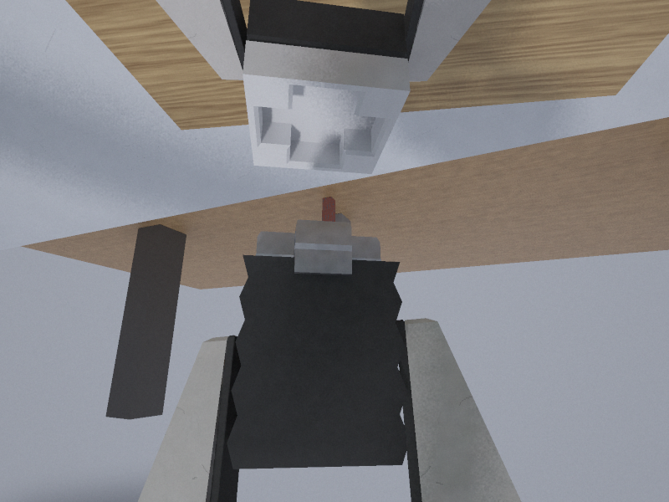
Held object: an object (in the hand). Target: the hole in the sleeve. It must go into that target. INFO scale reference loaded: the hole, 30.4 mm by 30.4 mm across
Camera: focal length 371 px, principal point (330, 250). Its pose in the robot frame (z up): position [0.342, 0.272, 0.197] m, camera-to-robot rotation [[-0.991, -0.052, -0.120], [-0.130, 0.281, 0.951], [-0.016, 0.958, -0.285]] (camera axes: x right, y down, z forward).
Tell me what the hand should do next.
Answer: It's lined up and straight, so guide it straight in.
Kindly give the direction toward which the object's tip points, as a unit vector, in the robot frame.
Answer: [0.01, 0.03, -1.00]
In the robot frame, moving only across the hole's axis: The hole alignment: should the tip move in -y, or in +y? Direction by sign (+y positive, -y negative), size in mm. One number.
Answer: -1
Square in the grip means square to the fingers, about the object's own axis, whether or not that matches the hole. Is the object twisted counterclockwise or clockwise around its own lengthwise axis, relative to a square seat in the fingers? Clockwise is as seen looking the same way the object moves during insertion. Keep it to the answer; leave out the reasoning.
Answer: Clockwise
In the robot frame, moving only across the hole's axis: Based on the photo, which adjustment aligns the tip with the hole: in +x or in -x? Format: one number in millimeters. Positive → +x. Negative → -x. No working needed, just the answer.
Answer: 0
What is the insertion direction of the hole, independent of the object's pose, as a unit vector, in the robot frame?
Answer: [0.01, 0.03, -1.00]
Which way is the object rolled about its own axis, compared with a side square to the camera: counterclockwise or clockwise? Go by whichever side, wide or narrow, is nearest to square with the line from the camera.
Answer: Clockwise
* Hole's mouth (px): (320, 134)
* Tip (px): (317, 242)
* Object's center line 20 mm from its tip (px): (316, 330)
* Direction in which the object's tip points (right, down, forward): [0.01, -0.95, 0.31]
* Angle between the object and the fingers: 8 degrees
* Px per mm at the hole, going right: 3.9
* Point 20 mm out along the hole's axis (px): (318, 205)
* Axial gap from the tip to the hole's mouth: 29 mm
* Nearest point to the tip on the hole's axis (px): (318, 241)
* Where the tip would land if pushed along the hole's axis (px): (319, 135)
